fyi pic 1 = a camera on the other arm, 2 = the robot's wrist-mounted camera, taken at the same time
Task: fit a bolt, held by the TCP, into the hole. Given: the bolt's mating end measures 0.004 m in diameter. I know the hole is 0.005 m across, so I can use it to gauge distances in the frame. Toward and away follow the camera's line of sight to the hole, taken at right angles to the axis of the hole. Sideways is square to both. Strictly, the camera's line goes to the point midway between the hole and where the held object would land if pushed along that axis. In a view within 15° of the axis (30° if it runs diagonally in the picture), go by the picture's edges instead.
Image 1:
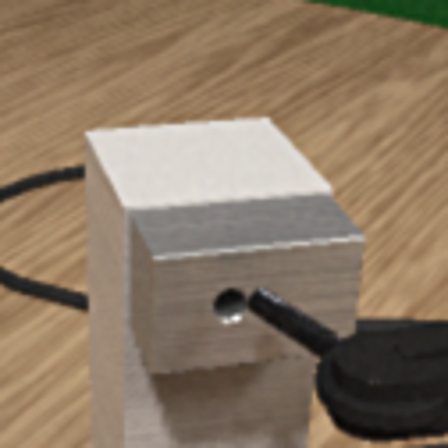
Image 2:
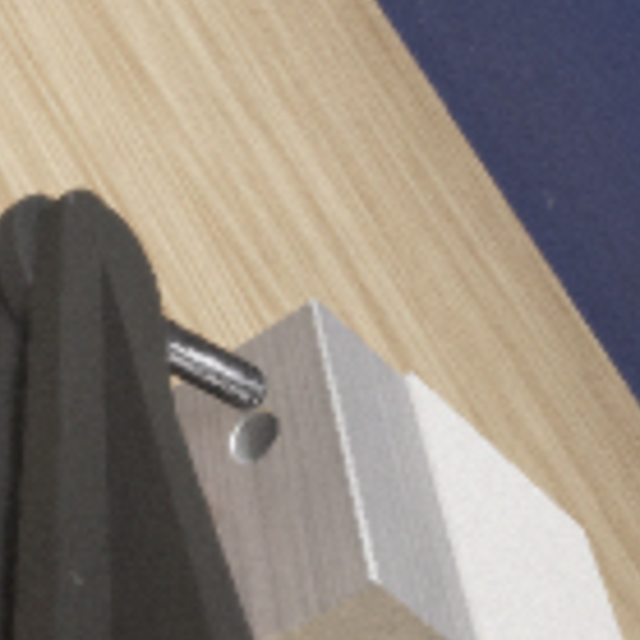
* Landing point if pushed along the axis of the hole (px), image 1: (243, 277)

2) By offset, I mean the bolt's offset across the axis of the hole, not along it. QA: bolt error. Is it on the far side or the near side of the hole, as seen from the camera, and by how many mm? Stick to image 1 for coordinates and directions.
Near side, 3 mm

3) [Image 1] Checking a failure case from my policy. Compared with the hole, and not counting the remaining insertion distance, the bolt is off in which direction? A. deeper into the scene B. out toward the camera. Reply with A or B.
B
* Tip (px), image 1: (258, 300)
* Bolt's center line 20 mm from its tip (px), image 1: (354, 363)
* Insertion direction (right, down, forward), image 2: [0.67, 0.62, 0.41]
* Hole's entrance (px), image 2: (254, 435)
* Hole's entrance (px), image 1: (231, 304)
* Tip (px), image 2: (248, 388)
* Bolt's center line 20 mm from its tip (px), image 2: (117, 318)
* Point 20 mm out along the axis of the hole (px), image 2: (108, 314)
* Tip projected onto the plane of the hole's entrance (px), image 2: (294, 427)
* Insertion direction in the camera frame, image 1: [-0.20, -0.53, 0.83]
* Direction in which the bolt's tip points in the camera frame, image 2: [0.59, 0.44, 0.67]

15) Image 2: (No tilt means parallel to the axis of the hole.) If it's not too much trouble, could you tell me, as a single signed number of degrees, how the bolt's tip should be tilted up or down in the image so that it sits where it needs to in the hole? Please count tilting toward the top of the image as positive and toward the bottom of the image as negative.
-7°

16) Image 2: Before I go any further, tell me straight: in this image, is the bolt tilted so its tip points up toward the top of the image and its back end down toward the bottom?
Yes
